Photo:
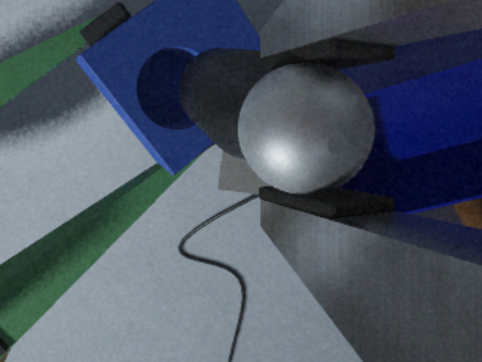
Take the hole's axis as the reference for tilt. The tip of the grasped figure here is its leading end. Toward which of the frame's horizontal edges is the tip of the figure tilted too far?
Toward the top edge
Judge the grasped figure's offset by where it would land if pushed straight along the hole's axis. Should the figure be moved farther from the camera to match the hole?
No
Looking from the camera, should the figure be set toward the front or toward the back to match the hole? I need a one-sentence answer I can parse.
It should be set toward the front.
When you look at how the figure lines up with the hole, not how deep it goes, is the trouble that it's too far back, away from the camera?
Yes
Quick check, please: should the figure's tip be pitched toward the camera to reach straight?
Yes
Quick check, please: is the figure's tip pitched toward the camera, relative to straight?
No
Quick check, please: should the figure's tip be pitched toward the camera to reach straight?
Yes
